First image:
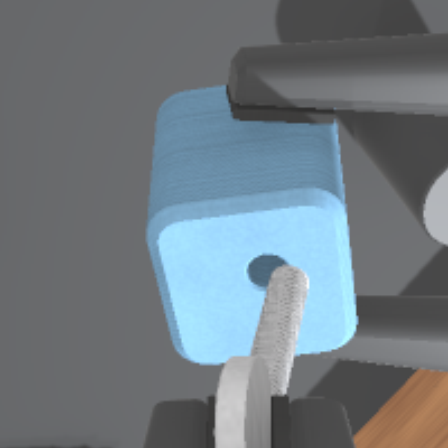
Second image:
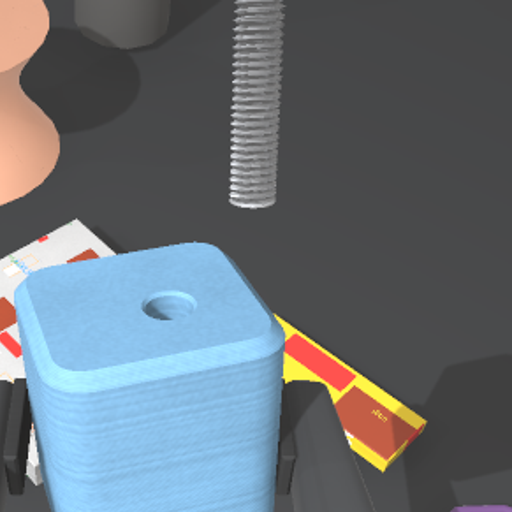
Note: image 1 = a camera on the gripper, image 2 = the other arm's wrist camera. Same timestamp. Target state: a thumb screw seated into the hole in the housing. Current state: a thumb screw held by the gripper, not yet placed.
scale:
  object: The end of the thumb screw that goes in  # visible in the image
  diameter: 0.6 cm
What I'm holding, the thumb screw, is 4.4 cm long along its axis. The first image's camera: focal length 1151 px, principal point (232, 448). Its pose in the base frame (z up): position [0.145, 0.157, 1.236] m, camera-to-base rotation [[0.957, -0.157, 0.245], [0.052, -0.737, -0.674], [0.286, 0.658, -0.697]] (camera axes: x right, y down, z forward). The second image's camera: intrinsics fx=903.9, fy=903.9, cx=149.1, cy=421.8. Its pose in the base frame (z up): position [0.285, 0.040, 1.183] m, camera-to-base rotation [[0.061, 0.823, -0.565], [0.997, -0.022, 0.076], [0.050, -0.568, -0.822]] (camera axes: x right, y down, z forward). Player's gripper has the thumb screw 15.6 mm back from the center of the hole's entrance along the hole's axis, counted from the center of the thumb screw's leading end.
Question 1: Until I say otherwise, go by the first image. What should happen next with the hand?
Swing the thumb screw's tail end 10° right and 3° away from the camera, pivoting on its tip. Move the thumb screw 3.3 mm left and 10.4 mm away from the camera. Then push it straight in.

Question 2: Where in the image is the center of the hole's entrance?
(267, 273)

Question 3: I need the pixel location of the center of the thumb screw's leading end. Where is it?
(289, 281)

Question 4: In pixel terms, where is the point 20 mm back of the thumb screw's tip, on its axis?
(268, 368)

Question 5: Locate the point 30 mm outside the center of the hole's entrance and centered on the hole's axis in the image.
(271, 402)

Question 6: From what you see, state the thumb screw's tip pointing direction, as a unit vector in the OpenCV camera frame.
[0.17, -0.68, 0.71]

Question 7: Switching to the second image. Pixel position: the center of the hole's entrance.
(169, 305)

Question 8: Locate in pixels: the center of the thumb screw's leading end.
(252, 202)

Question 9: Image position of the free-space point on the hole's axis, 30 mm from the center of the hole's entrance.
(163, 87)

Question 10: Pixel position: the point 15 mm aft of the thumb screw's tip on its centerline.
(257, 76)

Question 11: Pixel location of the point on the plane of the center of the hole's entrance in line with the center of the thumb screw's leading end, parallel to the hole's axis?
(248, 307)

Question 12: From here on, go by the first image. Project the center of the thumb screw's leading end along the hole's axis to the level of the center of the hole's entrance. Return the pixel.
(286, 218)

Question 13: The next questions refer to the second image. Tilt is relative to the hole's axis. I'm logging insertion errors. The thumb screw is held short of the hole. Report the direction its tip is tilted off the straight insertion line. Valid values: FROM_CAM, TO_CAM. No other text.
TO_CAM
